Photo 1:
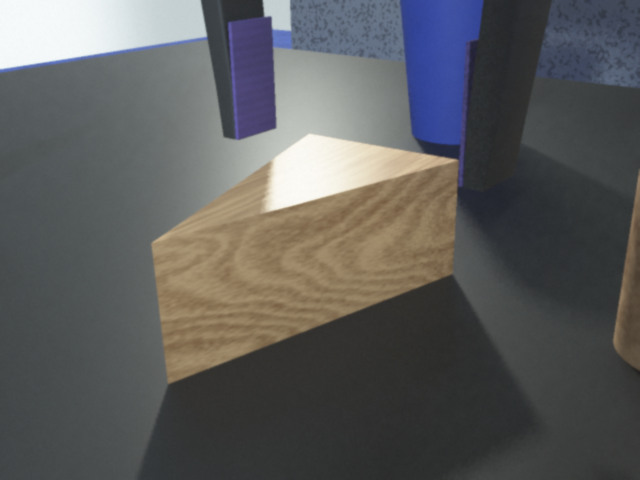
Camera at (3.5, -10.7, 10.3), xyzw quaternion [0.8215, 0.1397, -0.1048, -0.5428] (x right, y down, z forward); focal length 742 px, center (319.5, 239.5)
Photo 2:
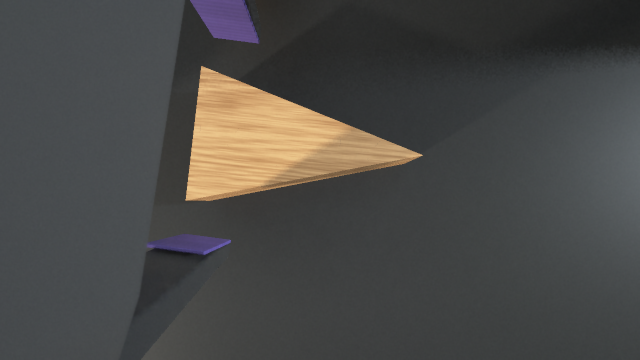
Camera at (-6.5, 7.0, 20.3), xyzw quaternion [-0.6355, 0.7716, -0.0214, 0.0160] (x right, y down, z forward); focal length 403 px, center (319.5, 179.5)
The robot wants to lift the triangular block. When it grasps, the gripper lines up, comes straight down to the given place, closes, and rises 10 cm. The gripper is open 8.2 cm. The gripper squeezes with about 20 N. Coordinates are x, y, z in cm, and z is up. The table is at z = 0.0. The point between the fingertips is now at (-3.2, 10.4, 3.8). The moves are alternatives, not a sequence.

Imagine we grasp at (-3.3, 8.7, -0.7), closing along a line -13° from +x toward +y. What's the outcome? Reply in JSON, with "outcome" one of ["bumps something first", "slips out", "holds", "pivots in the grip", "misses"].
{"outcome": "bumps something first"}

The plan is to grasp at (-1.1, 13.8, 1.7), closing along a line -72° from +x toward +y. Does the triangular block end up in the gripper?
No.

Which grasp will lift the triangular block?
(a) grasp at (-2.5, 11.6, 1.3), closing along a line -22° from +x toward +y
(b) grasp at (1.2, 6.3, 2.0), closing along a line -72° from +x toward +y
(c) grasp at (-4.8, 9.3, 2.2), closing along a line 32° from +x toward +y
(a)

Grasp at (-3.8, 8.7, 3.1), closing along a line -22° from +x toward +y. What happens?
It's held firmly, and lifts cleanly.

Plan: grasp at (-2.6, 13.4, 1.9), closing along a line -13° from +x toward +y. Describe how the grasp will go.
The fingers miss it, and close on air.

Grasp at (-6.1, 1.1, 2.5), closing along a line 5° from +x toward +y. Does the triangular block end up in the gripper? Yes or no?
No

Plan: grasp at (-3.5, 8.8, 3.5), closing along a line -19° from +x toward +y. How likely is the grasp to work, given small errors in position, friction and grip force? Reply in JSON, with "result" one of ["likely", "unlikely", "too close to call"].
{"result": "too close to call"}
